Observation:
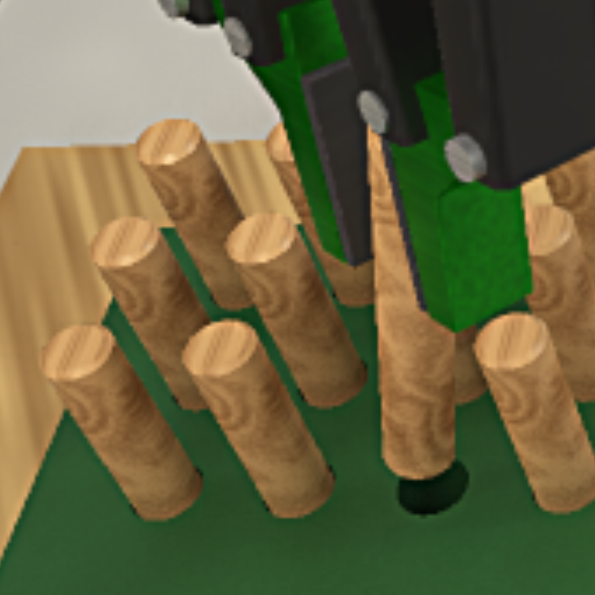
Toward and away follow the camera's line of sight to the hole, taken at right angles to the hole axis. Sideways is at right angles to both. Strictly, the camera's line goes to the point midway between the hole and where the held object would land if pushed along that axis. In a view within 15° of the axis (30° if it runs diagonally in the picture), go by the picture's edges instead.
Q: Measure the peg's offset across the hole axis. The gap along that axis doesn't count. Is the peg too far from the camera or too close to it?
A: Too close to the camera, by 1.5 mm.
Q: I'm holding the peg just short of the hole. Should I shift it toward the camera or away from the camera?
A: I should shift it away from the camera.
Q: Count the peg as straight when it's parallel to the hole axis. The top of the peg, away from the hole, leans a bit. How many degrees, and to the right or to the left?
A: 14° to the right
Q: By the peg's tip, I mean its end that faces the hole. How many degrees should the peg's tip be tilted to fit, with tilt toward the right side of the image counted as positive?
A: 14°
